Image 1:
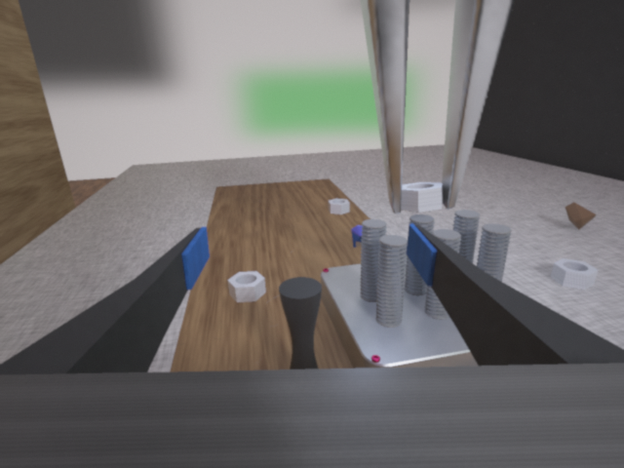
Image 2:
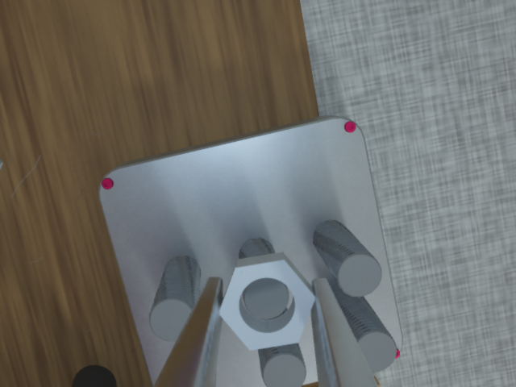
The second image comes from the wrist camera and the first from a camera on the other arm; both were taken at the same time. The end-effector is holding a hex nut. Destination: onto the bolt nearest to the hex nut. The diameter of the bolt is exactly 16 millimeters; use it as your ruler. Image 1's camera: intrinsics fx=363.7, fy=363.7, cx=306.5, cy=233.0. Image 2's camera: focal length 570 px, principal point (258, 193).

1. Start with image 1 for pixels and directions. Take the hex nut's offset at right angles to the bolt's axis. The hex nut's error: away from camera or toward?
Away from the camera.
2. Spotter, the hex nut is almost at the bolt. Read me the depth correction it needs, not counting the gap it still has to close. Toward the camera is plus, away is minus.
+3.3 mm
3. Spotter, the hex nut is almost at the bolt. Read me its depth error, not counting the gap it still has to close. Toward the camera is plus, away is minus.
-3.3 mm
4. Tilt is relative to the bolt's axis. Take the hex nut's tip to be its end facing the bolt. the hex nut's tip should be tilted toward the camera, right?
no
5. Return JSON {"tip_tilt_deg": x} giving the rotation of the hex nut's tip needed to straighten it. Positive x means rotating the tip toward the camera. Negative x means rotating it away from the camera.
{"tip_tilt_deg": -4}
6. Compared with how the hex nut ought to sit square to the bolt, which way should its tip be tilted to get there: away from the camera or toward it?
Away from the camera
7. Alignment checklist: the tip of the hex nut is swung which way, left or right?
right
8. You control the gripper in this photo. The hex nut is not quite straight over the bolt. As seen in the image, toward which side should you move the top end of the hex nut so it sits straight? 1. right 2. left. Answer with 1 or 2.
1
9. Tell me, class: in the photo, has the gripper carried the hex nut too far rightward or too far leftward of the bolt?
It has carried it too far leftward.
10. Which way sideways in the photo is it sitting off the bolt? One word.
left
